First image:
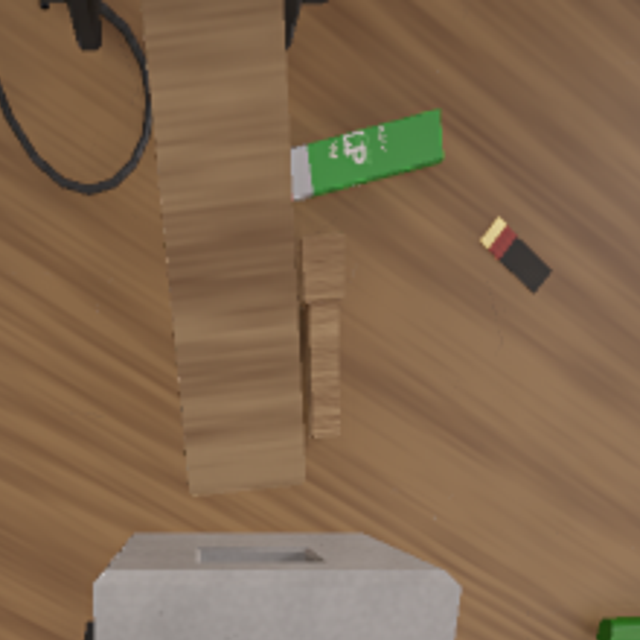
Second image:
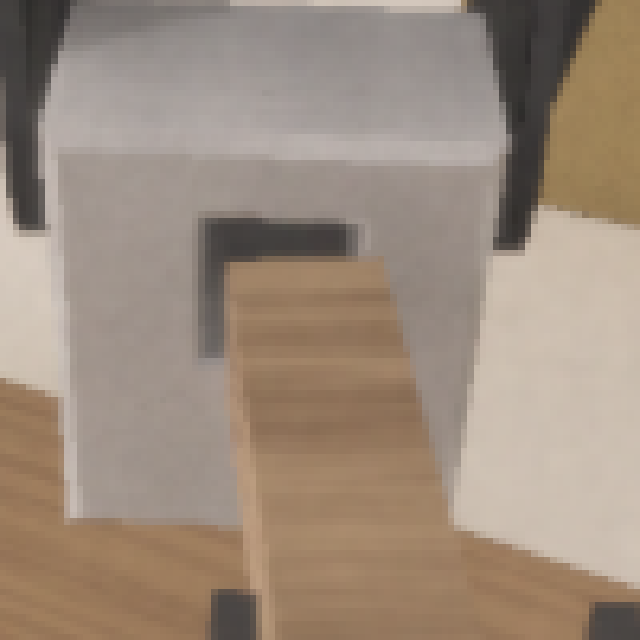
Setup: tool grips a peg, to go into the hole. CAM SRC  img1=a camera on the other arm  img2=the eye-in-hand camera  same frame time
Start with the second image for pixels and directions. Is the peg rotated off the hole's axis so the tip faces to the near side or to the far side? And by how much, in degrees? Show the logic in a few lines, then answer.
Tip at (301, 326)
30 mm back along its center line: (353, 605)
If it were straight, that would be at (298, 600)
The difference has a component of 6.0 px to the far side
At about 13.16 px/mm, that's 6.0 / 13.16 = 0.5 mm
Its back end leans asin(0.5 / 30) = 1° that way, so its tip points to the near side
=> Near side, 1°

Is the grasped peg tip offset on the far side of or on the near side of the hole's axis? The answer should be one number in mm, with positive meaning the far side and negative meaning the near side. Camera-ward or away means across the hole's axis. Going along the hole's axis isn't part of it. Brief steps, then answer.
The second image: tip at (301, 326), hole at (277, 296)
The first image: tip at (243, 489), hole at (256, 554)
Let g be the gap along the axis, d the offset away from the second image's camera, and s the offset to the right in the second image
s ≈ 1.8 mm
In the second image it looks 2.0 mm out along the axis: 0.49 g + 0.87 d - 0.01 s = 2.0
In the first image it looks 6.3 mm out along the axis: 0.99 g + 0.13 d - 0.01 s = 6.3
Solving: g = 6.6 mm, d = -1.4 mm
=> -1.4

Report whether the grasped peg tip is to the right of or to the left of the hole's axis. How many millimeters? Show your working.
Tip at (301, 326), hole at (277, 296)
Gap along the axis ≈ 6.6 mm
Pushed straight in, it lands at (302, 279)
Its miss has a component of 23.8 px right
Scale that way ≈ 13.39 px/mm
Offset = 23.8 / 13.39 = 1.8 mm
=> Right, 1.8 mm

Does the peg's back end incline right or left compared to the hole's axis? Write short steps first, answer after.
Tip at (301, 326)
30 mm back along its center line: (353, 605)
If it were straight, that would be at (298, 600)
The difference has a component of 55.1 px right
At about 17.23 px/mm, that's 55.1 / 17.23 = 3.2 mm
Its back end leans asin(3.2 / 30) = 6° that way, so its tip points left
=> Right
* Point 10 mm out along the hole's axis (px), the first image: (260, 452)
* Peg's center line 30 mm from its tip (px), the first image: (216, 124)
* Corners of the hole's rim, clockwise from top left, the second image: (200, 219), (362, 226), (350, 367), (199, 361)
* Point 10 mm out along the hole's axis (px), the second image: (275, 369)
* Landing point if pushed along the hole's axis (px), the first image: (241, 556)

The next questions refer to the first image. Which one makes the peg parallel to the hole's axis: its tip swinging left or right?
Left

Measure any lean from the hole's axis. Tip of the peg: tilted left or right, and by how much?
Right by 6°
